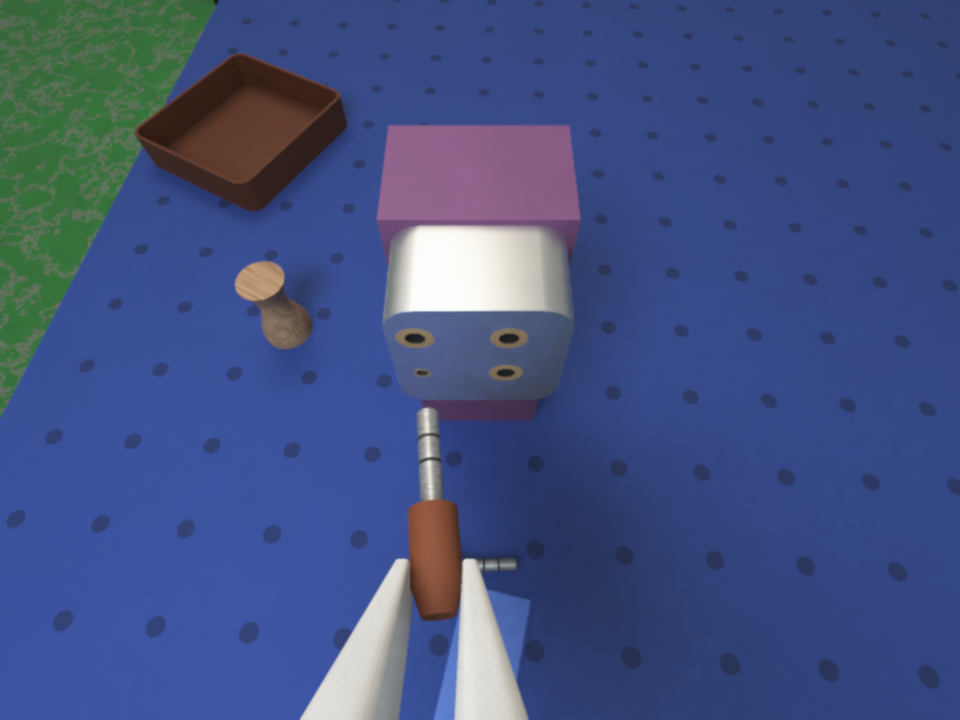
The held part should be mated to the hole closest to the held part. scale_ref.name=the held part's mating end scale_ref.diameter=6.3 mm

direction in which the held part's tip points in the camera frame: [-0.11, -0.80, 0.59]
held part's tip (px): (427, 411)
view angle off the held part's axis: 59°
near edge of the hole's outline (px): (415, 333)

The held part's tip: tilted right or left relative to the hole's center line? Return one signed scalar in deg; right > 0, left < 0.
-5

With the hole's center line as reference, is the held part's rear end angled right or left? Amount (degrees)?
5° right
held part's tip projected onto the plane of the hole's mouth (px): (431, 338)
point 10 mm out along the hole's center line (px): (413, 366)

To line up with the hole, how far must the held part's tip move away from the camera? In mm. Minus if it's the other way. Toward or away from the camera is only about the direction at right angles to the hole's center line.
1

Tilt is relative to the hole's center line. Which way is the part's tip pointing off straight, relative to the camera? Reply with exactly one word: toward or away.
away

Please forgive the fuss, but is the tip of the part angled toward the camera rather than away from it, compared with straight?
No
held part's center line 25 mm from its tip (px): (431, 491)

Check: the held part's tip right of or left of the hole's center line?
right
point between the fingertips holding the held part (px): (437, 582)
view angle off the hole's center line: 60°
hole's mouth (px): (415, 338)
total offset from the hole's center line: 5 mm
